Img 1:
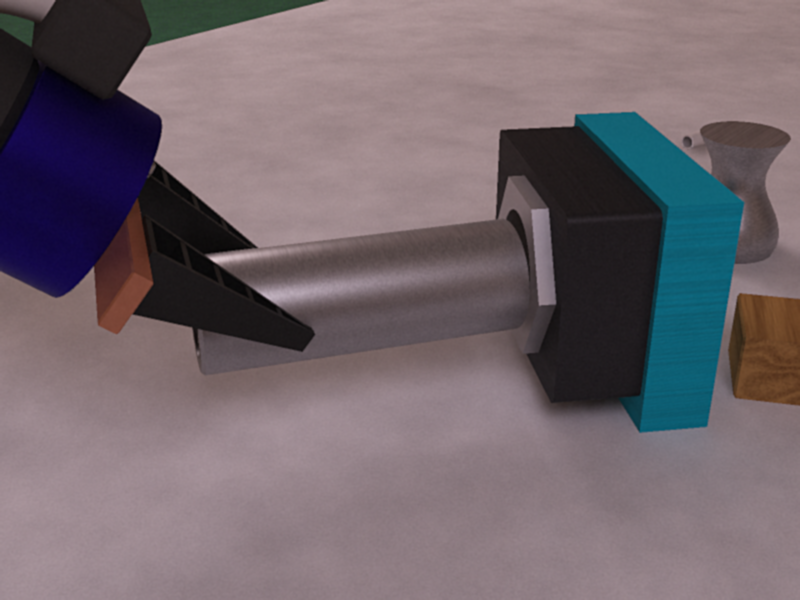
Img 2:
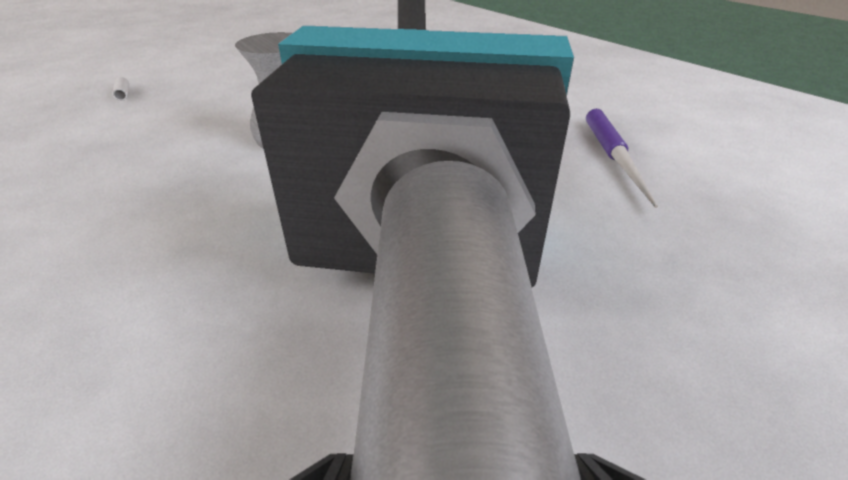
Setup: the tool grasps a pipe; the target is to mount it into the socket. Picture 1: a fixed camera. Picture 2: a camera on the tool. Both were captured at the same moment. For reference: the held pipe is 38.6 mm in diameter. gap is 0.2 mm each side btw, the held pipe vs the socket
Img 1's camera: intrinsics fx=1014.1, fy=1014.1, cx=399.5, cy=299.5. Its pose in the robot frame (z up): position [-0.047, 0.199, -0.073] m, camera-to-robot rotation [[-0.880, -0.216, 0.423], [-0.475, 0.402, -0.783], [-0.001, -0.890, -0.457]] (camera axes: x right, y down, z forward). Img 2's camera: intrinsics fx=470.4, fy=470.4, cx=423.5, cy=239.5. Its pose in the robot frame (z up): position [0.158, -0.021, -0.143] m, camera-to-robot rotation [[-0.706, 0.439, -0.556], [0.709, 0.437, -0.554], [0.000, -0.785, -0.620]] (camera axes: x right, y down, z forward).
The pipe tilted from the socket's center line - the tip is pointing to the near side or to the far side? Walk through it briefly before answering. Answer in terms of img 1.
If it were straight, the pipe would be seen about 77° from end-on
It's seen about 69° from end-on
Its tail end leans 77 - 69 = 8° to the near side, so its tip points to the far side
Final answer: far side
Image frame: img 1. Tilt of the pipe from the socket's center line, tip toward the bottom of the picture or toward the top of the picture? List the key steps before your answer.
Tip at (507, 273)
50 mm back along its center line: (368, 292)
If it were straight, that would be at (364, 283)
The difference has a component of 9.7 px toward the bottom of the picture
At about 2.96 px/mm, that's 9.7 / 2.96 = 3.3 mm
Its tail end leans asin(3.3 / 50) = 4° that way, so its tip points toward the top of the picture
Final answer: up
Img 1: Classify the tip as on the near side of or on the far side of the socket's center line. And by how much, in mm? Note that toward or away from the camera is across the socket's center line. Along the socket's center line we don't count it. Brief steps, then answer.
Img 1: tip at (507, 273), socket at (515, 264)
Img 2: tip at (446, 217), socket at (432, 206)
Let g be the gap along the axis, d the offset away from img 1's camera, and s the offset downward in img 1
s ≈ 3.0 mm
In img 1 it looks 2.9 mm out along the axis: 0.97 g + 0.24 d = 2.9
In img 2 it looks 4.9 mm across the axis (right is positive): -0.81 d + 0.59 s = 4.9
Solving: g = 3.9 mm, d = -3.9 mm
Final answer: near side, 3.9 mm
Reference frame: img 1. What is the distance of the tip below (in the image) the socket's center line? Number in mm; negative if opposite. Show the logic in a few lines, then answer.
Tip at (507, 273), socket at (515, 264)
Gap along the axis ≈ 4.0 mm
Pushed straight in, it lands at (518, 273)
Its miss has a component of 8.7 px toward the bottom of the picture
Scale that way ≈ 2.86 px/mm
Offset = 8.7 / 2.86 = 3.0 mm
Final answer: +3.0
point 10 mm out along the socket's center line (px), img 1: (487, 266)
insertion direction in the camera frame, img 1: [0.99, -0.07, 0.13]
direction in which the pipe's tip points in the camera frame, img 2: [0.00, -0.62, 0.78]
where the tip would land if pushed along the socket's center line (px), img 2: (447, 210)
